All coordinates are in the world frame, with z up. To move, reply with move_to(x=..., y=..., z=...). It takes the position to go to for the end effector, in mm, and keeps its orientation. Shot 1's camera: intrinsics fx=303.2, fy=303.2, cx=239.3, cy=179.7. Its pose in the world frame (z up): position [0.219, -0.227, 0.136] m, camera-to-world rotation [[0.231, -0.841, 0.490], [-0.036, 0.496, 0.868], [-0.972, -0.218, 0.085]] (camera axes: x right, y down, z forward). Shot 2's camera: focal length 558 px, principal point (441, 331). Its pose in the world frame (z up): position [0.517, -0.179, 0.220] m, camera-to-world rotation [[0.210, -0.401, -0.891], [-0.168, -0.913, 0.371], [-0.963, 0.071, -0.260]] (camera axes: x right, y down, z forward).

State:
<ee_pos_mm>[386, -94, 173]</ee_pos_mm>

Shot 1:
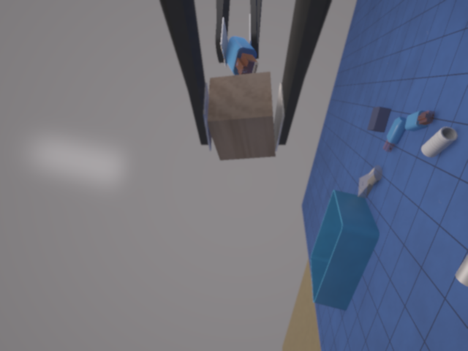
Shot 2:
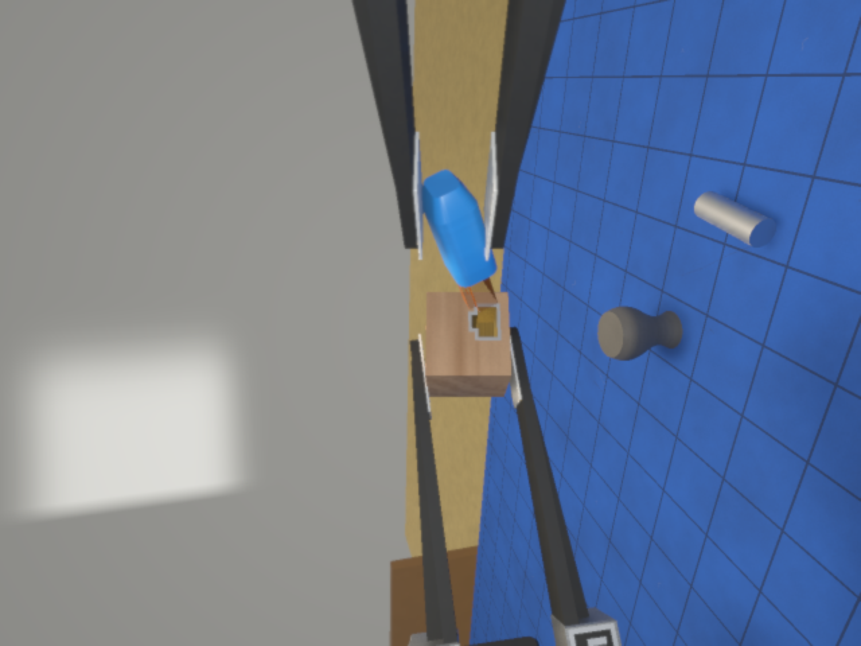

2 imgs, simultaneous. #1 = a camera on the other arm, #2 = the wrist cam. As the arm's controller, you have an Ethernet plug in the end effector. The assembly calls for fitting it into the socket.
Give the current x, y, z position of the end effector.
[386, -94, 173]
